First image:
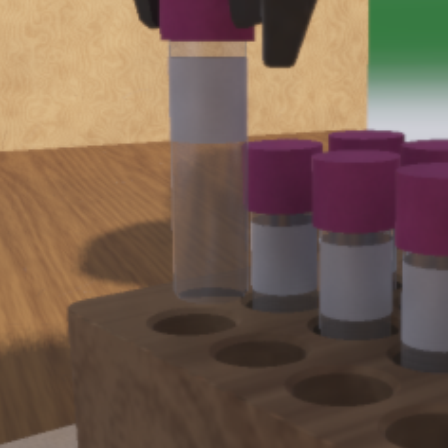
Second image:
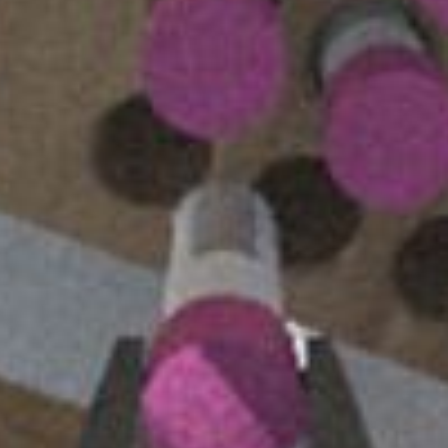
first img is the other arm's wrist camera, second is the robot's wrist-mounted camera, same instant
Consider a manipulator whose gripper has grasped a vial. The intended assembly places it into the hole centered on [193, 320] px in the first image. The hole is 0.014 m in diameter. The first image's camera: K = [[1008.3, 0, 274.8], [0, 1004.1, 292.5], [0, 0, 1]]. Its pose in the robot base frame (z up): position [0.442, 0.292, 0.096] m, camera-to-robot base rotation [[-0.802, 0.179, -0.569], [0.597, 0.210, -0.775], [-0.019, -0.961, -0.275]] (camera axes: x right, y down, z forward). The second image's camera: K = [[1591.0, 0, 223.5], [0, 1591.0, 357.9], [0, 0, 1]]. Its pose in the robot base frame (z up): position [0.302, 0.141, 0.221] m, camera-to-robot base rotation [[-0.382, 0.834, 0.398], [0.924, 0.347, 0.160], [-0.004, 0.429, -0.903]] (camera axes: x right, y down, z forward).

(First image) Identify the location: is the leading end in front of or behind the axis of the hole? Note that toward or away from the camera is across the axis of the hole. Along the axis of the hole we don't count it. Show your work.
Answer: The first image: leading end at [210, 295], hole at [193, 320]
The second image: leading end at [224, 228], hole at [153, 154]
Let g be the gap along the axis, d the offset away from the first image's camera, and s the offset to the right in the first image
s ≈ 2.9 mm
In the first image it looks 3.8 mm out along the axis: 0.95 g + 0.3 d = 3.8
In the second image it looks 7.1 mm out along the axis: 0.31 g - 0.68 d - 0.66 s = 7.1
Solving: g = 7.2 mm, d = -10.0 mm
=> in front

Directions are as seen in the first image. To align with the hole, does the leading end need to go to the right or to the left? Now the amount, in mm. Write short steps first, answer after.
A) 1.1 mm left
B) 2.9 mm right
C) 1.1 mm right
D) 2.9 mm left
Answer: Leading end at [210, 295], hole at [193, 320]
Gap along the axis ≈ 7.1 mm
Pushed straight in, it lands at [212, 338]
Its miss has a component of 17.9 px to the right
Scale that way ≈ 6.19 px/mm
Offset = 17.9 / 6.19 = 2.9 mm
=> D

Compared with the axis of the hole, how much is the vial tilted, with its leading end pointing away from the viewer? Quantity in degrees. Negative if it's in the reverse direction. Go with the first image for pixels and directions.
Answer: -2

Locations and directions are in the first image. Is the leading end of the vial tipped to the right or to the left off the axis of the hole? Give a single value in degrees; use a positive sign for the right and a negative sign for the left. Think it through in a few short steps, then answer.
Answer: Leading end at [210, 295]
30 mm back along its center line: [208, 100]
If it were straight, that would be at [203, 100]
The difference has a component of 5.1 px to the right
At about 6.78 px/mm, that's 5.1 / 6.78 = 0.8 mm
Its rear end leans asin(0.8 / 30) = 2° that way, so its leading end points to the left
=> -2
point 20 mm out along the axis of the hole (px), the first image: [188, 202]
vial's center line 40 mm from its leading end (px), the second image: [224, 371]
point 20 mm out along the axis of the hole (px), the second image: [145, 214]
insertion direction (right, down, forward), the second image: [0.00, -0.43, 0.90]
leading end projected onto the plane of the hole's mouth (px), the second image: [224, 207]

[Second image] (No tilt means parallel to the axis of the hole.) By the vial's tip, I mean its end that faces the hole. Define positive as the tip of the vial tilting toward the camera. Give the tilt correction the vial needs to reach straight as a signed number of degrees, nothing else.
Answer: 2

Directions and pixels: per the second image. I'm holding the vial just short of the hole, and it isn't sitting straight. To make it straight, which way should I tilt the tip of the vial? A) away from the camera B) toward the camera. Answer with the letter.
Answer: B
